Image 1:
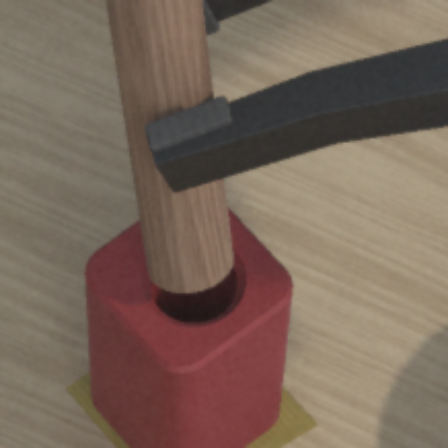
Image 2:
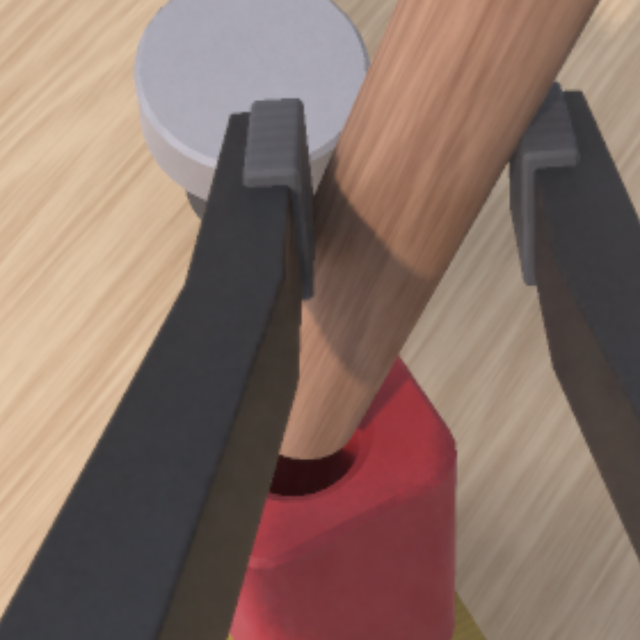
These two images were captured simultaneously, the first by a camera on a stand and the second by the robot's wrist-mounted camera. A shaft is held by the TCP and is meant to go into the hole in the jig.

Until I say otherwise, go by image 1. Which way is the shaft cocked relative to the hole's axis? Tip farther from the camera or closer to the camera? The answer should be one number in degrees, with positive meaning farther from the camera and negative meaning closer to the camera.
-20

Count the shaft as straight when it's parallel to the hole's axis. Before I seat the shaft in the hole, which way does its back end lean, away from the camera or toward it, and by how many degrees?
Away from the camera, by 20 degrees.

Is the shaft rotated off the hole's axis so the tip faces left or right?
Right

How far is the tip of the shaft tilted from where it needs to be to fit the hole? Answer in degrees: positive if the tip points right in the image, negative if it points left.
+7°
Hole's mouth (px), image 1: (194, 280)
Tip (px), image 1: (190, 263)
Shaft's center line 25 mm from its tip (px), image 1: (176, 161)
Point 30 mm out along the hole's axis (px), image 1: (196, 201)
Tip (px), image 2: (295, 403)
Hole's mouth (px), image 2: (295, 432)
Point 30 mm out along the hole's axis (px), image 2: (271, 293)
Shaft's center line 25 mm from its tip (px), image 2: (357, 280)
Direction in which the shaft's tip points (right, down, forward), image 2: [-0.33, 0.61, 0.72]
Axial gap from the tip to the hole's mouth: 0.59 cm
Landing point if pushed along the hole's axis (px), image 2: (299, 427)
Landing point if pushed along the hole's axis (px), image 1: (190, 278)
